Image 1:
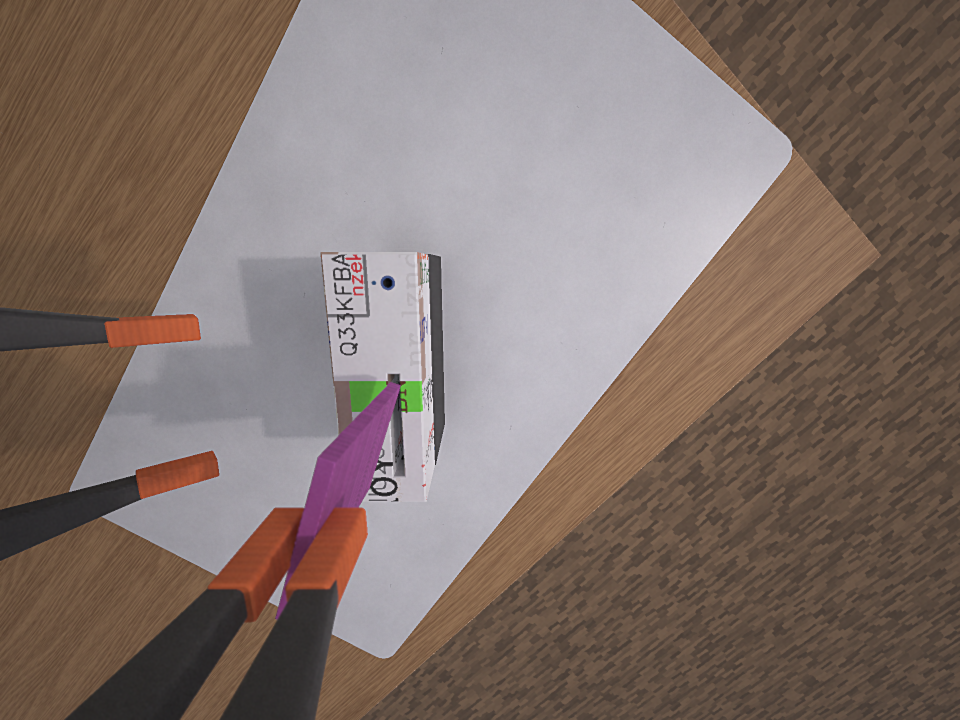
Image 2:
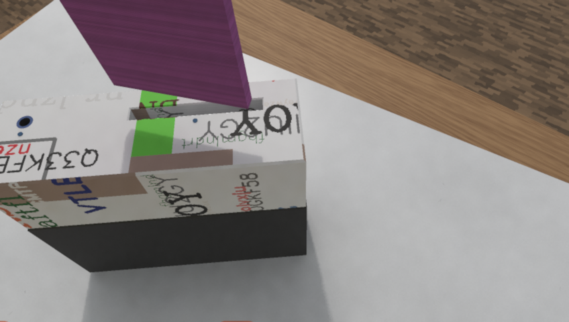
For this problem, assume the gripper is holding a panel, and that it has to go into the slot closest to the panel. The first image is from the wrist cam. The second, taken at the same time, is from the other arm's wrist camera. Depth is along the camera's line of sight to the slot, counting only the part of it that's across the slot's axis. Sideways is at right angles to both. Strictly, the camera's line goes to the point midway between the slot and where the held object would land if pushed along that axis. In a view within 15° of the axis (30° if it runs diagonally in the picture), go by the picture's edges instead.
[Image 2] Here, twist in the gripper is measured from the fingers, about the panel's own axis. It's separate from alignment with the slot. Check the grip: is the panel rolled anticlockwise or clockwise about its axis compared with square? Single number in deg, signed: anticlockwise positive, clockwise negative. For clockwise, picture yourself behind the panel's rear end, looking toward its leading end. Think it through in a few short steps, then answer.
Across its leading end, its midline runs from (117, 80) to (250, 104)
Square in the fingers, that would run from (110, 98) to (253, 85)
So it's rolled about 19° clockwise
Answer: -19
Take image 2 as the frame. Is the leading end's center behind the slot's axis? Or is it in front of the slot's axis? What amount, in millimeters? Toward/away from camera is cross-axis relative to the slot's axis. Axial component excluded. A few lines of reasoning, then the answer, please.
Image 2: leading end at (181, 92), slot at (196, 108)
Image 1: leading end at (379, 437), slot at (396, 427)
Let g be the gap along the axis, d the offset away from image 2's camera, and s the offset to the right in image 2
s ≈ -3.1 mm
In image 2 it looks 7.5 mm out along the axis: 0.67 g + 0.74 d + 0.01 s = 7.5
In image 1 it looks 7.2 mm out along the axis: 0.45 g - 0.65 d + 0.62 s = 7.2
Solving: g = 15.2 mm, d = -3.5 mm
Answer: 3.5 mm in front
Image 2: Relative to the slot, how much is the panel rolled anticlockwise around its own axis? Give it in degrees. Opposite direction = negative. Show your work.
Across its leading end, its midline runs from (117, 80) to (250, 104)
Matched to the slot, that would run from (110, 98) to (253, 85)
So it's rolled about 19° clockwise
Answer: -19
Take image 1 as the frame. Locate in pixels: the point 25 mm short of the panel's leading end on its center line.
(361, 463)
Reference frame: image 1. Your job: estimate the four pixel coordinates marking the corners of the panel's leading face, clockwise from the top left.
(390, 381), (400, 385), (369, 489), (359, 485)
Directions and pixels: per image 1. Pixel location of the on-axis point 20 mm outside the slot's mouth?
(386, 445)
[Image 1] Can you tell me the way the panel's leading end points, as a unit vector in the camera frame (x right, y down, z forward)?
[0.03, -0.22, 0.98]
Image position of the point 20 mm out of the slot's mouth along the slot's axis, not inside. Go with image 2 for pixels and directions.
(183, 74)
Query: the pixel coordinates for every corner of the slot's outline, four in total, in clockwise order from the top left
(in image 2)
(130, 108), (262, 98), (262, 109), (128, 119)
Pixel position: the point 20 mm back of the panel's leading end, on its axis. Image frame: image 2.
(164, 53)
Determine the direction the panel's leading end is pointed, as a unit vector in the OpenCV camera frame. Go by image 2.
[0.06, 0.50, 0.87]
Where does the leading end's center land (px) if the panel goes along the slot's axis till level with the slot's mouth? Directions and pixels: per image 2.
(191, 117)
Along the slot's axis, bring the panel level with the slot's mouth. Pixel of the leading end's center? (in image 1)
(387, 423)
